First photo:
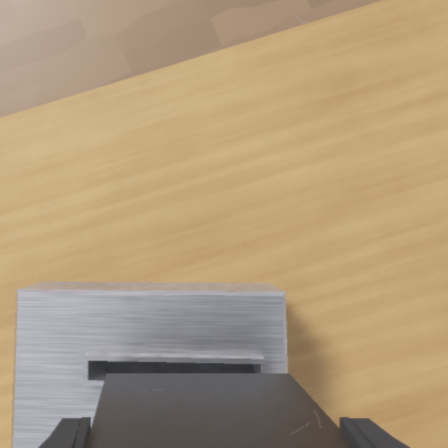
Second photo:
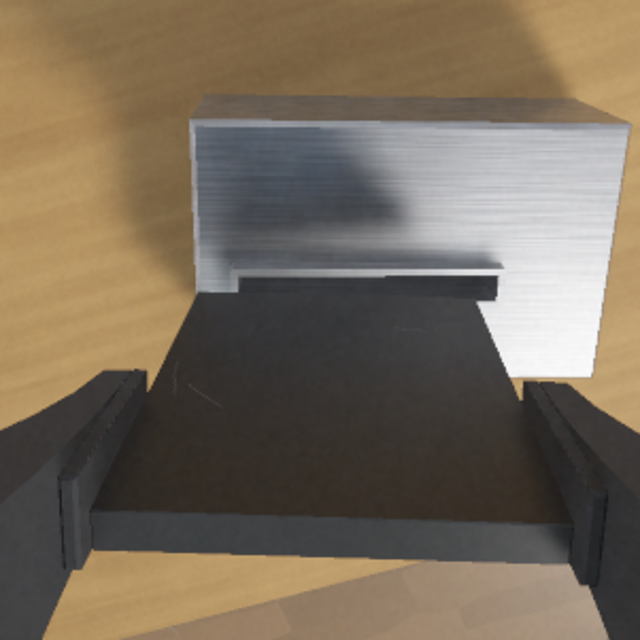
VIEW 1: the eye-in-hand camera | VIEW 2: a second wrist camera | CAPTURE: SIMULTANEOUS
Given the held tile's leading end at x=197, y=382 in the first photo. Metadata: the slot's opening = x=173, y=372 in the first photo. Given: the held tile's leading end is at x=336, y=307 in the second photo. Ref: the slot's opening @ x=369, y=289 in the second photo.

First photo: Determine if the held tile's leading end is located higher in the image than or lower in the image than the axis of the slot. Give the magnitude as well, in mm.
lower, 0.4 mm

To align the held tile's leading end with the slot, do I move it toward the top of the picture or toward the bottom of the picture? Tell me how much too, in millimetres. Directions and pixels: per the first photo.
up, 0.4 mm

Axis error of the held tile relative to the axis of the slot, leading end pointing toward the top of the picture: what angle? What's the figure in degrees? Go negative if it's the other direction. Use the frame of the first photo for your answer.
+2

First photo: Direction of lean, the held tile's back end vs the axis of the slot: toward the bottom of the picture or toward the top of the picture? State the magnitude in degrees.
down, 2°

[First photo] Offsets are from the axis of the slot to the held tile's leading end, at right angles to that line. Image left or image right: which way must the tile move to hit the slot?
Image left

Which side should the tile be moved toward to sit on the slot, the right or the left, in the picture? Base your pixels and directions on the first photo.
left

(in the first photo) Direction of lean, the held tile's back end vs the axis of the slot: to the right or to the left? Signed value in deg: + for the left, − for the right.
-4

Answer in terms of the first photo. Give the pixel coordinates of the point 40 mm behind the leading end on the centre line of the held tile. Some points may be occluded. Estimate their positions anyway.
x=213, y=435

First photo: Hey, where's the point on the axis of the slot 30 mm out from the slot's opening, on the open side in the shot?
x=169, y=400

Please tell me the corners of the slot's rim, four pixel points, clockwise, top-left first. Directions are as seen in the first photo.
x=87, y=360, x=260, y=364, x=261, y=384, x=87, y=380

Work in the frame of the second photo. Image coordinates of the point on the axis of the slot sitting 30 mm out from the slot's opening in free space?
x=386, y=353

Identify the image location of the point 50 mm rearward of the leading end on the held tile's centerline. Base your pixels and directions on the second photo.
x=332, y=440

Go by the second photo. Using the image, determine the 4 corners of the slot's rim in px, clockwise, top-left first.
x=237, y=276, x=499, y=275, x=496, y=302, x=238, y=303

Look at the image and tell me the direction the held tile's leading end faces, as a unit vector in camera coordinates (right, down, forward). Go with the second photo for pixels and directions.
[0.02, -0.30, 0.95]

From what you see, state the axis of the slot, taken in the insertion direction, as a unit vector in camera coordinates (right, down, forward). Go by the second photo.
[-0.06, -0.33, 0.94]

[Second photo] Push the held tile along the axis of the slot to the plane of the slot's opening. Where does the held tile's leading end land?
x=333, y=287

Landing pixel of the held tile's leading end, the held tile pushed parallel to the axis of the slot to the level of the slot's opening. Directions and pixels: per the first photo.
x=197, y=374

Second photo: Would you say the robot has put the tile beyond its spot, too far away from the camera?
No

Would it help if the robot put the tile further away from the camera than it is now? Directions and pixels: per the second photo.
Yes
